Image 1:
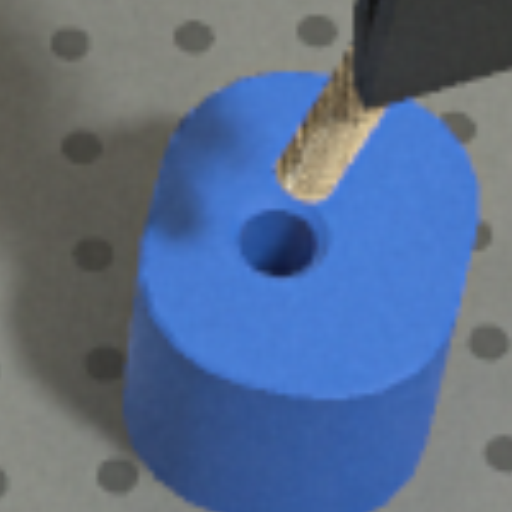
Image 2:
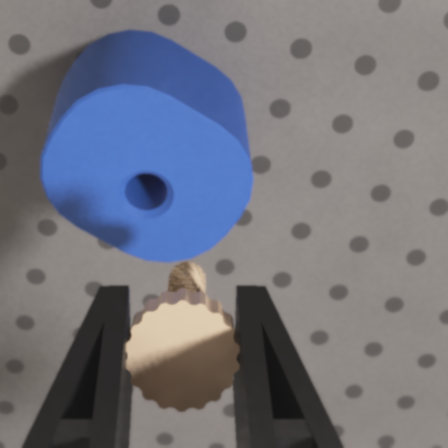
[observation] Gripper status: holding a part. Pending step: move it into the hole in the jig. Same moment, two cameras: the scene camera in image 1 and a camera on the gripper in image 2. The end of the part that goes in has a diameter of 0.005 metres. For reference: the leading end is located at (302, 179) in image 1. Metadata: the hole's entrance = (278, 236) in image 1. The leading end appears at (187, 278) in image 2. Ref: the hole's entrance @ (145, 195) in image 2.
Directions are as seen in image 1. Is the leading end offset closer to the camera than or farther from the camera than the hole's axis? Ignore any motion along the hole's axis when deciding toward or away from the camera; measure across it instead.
Closer

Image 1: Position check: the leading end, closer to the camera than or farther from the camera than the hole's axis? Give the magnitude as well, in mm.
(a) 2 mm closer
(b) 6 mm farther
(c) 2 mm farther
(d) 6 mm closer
d

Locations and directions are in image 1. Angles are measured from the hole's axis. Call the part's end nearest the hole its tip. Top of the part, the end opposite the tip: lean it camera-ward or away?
Camera-ward

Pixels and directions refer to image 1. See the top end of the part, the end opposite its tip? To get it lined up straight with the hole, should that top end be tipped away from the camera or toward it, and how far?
Toward the camera, 11 degrees.

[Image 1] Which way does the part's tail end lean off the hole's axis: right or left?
Right
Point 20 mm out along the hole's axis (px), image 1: (301, 99)
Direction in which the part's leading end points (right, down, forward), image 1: [-0.34, 0.54, 0.77]
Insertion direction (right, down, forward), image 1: [-0.02, 0.46, 0.89]
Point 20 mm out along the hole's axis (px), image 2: (141, 270)
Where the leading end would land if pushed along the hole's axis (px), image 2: (186, 207)
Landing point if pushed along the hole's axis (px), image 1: (280, 304)

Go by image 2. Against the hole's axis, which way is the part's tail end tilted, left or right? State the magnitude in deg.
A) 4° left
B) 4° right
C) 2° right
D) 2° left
D
